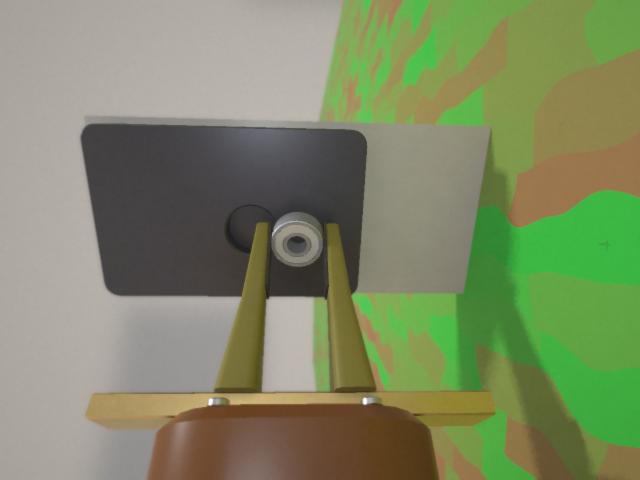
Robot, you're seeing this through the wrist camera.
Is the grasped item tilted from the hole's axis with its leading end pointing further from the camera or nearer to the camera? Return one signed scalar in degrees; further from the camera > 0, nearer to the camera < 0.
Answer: -12.6
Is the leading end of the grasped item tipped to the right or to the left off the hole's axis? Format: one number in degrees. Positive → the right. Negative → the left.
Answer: 0.6
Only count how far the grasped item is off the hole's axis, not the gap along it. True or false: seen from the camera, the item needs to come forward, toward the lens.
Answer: False
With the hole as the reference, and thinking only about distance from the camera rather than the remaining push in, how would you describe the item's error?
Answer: Closer to the camera than the target
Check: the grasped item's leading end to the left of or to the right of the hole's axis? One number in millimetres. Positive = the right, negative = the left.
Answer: 17
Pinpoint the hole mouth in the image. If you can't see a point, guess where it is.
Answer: (251, 231)
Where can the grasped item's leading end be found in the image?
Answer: (298, 235)
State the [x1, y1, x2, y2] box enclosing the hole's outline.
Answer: [226, 206, 276, 254]
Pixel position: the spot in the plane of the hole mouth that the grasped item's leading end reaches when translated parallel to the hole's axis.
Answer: (298, 229)
